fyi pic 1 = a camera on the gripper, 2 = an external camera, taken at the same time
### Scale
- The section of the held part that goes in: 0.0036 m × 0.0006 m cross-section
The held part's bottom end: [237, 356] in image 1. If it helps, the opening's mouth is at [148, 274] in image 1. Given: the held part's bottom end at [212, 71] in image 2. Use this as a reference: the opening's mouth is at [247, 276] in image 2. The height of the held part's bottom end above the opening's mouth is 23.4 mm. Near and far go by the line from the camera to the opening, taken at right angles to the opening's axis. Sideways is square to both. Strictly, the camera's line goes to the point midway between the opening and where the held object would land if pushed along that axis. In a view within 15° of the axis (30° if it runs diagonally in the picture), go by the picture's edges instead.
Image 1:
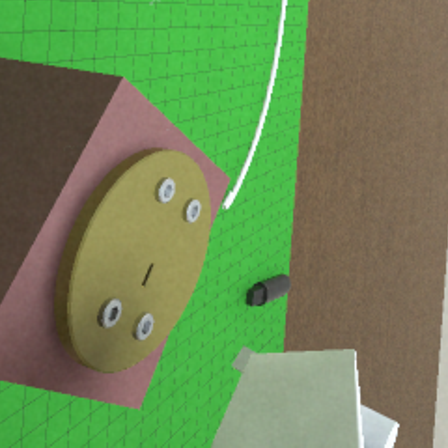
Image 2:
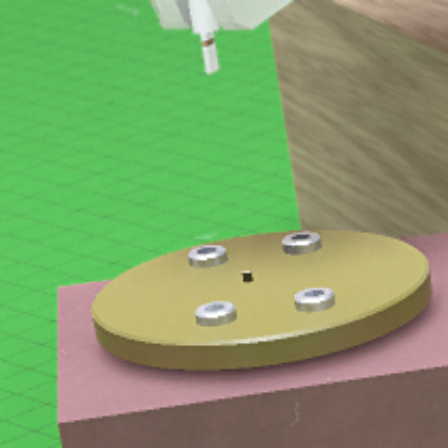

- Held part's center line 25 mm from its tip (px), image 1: [369, 432]
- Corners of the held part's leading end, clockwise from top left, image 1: [243, 345], [244, 347], [232, 367], [231, 365]
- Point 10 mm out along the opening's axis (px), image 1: [190, 288]
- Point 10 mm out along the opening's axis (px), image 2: [234, 197]
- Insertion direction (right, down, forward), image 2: [0.08, 0.90, 0.43]
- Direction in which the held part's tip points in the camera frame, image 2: [0.09, 0.95, 0.30]
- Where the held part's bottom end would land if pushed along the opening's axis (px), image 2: [243, 258]
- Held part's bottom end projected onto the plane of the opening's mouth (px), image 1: [130, 317]
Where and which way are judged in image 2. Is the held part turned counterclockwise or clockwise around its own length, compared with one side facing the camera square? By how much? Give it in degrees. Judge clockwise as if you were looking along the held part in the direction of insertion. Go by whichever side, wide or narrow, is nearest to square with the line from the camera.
Unclear from this view: probably between 30° clockwise and 4° counterclockwise. I'd look again from closer, or from another side.
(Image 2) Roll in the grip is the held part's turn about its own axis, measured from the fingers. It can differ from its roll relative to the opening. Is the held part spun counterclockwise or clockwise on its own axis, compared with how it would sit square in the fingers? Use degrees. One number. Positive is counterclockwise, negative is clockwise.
15
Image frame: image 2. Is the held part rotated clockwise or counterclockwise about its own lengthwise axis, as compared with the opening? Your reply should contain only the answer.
Clockwise
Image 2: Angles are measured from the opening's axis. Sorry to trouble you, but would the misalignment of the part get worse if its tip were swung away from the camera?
No
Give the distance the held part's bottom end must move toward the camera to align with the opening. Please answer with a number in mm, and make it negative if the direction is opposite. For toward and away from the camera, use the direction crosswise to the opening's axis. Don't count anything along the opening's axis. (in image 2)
7.6
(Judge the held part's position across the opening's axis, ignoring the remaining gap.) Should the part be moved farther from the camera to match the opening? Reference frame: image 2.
No
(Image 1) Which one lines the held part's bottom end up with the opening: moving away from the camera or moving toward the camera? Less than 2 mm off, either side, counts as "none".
none
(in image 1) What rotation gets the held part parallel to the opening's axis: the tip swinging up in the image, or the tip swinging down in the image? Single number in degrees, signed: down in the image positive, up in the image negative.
8
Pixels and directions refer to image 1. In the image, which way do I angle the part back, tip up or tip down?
Tip down
